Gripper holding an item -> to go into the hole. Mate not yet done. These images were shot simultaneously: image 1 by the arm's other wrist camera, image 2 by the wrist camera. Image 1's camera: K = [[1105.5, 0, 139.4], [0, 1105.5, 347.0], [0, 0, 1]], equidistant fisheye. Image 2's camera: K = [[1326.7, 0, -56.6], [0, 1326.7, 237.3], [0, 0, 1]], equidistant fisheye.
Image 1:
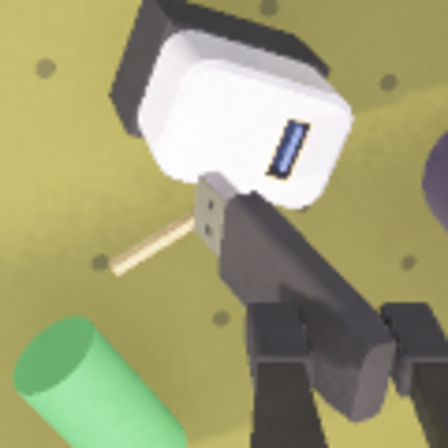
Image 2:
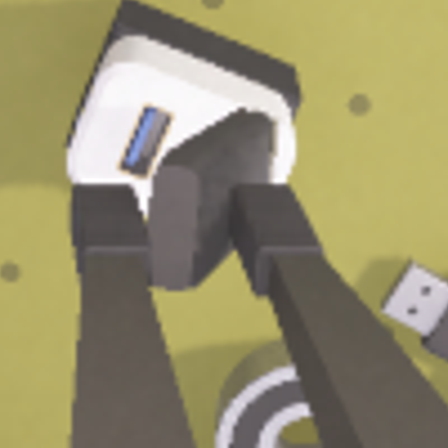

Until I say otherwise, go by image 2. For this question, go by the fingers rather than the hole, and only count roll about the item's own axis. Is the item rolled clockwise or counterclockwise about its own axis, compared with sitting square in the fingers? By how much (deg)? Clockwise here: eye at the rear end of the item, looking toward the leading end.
clockwise, 3°
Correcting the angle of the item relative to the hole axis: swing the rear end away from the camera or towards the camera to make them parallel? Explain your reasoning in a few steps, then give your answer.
Leading end at (263, 154)
50 mm back along its center line: (178, 222)
If it were straight, that would be at (276, 285)
The difference has a component of 53.3 px towards the camera
At about 7.45 px/mm, that's 53.3 / 7.45 = 7.2 mm
Its rear end leans asin(7.2 / 50) = 8° that way, so its leading end points away from the camera
=> away
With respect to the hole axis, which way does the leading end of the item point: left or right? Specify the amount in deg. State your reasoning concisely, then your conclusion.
Leading end at (263, 154)
50 mm back along its center line: (178, 222)
If it were straight, that would be at (276, 285)
The difference has a component of 100.4 px left
At about 8.03 px/mm, that's 100.4 / 8.03 = 12.5 mm
Its rear end leans asin(12.5 / 50) = 14° that way, so its leading end points right
=> right, 14°
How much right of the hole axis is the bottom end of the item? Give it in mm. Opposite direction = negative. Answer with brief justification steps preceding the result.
Leading end at (263, 154), hole at (145, 142)
Gap along the axis ≈ 11.8 mm
Pushed straight in, it lands at (260, 132)
Its miss has a component of 115.0 px right
Scale that way ≈ 5.93 px/mm
Offset = 115.0 / 5.93 = 19.4 mm
=> +19.4
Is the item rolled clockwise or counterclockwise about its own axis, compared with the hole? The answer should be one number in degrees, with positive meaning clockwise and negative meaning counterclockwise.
-19
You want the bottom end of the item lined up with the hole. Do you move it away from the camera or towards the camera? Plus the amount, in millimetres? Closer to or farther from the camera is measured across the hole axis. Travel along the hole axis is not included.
away, 2.2 mm
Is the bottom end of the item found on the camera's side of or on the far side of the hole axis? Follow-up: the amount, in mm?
camera's side, 2.2 mm
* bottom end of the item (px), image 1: (205, 199)
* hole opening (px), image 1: (288, 150)
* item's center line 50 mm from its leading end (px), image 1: (361, 369)
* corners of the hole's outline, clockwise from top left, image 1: (288, 117), (311, 124), (287, 181), (264, 175)
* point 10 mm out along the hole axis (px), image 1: (304, 171)
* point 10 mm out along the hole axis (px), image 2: (142, 161)
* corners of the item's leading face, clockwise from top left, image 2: (253, 115), (280, 119), (272, 193), (245, 189)
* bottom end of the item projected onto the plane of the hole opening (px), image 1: (190, 172)
